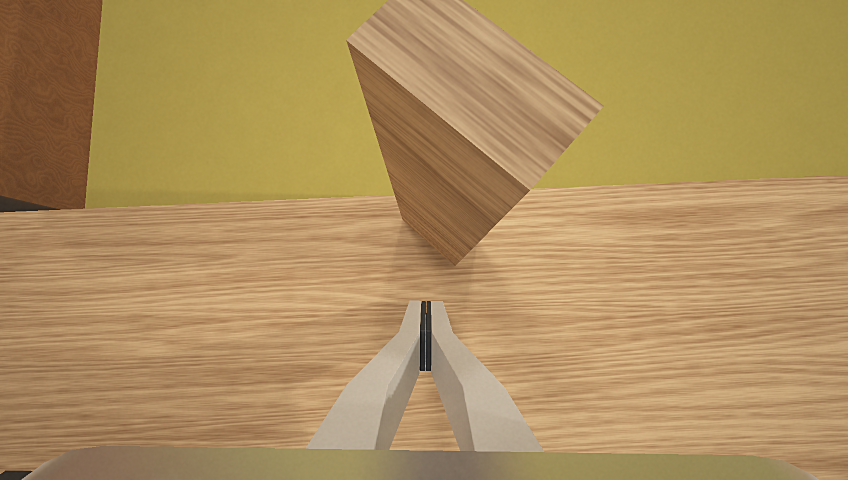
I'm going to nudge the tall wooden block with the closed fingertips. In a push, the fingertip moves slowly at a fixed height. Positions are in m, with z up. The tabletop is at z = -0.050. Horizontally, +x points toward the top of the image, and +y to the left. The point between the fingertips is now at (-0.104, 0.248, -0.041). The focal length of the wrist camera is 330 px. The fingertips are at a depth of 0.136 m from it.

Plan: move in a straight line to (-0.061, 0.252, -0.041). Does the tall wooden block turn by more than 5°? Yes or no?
Yes

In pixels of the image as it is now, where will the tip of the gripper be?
(417, 215)

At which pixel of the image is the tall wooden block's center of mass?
(447, 194)

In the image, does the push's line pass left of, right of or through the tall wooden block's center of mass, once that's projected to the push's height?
Left of it

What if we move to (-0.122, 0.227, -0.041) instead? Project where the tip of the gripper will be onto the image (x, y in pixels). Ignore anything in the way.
(477, 362)

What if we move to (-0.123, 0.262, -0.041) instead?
(392, 366)
